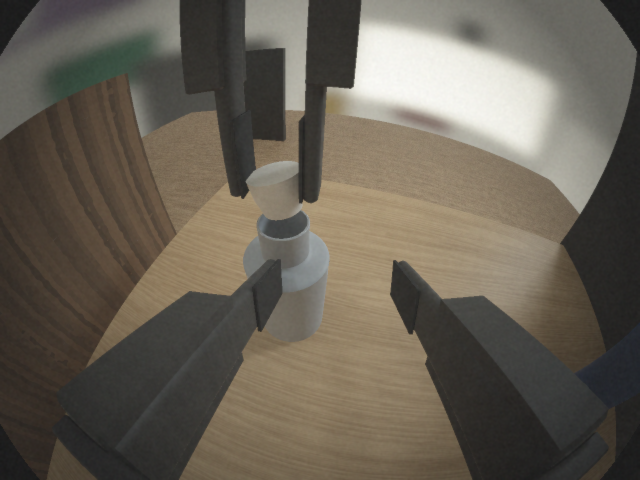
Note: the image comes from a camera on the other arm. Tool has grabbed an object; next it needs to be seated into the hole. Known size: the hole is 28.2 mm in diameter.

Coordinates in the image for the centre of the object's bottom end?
[283, 208]

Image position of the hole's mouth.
[282, 221]

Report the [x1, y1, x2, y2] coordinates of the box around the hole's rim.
[258, 207, 307, 238]

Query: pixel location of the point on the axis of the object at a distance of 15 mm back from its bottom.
[276, 184]

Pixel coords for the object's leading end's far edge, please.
[282, 198]

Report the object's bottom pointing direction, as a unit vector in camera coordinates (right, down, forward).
[0.15, 0.75, 0.65]

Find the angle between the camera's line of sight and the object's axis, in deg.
60

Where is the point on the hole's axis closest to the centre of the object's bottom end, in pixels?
[282, 210]

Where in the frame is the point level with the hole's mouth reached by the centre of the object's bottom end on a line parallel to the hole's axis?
[283, 219]

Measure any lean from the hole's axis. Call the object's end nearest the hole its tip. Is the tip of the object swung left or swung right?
It's swung right.

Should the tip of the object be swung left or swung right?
It should be swung left.

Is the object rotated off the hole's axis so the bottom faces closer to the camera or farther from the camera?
closer

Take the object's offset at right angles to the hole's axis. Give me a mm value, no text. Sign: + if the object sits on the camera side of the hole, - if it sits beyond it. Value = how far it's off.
-2.0

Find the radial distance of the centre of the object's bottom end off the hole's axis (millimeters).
2.1
